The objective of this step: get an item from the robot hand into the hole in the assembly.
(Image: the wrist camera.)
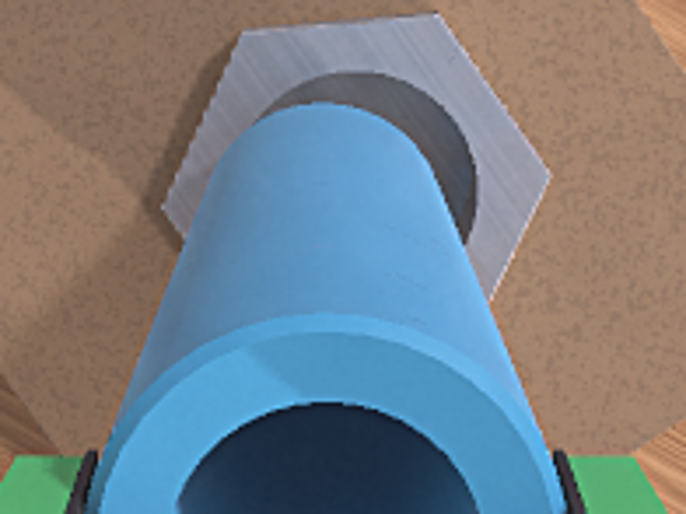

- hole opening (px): x=355, y=192
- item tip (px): x=322, y=223
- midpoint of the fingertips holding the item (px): x=325, y=495
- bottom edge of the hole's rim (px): x=355, y=311
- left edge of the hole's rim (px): x=233, y=191
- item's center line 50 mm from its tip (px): x=323, y=305
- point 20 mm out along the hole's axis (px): x=354, y=217
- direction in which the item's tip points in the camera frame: [0.00, -0.10, 0.99]
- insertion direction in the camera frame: [0.03, -0.11, 0.99]
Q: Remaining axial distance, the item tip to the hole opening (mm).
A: Unclear from nearly end-on: probably 1 to 28 mm. A look from the side would help.
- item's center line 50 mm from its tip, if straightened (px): x=310, y=307
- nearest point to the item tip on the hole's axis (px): x=354, y=204
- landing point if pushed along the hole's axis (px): x=324, y=210
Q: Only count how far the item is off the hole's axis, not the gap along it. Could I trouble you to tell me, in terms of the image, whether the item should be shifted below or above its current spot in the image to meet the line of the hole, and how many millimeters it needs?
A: Above, 3 mm
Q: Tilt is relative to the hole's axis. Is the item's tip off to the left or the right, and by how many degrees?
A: The left, 2°
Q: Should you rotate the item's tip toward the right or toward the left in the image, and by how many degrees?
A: Toward the right, 2°
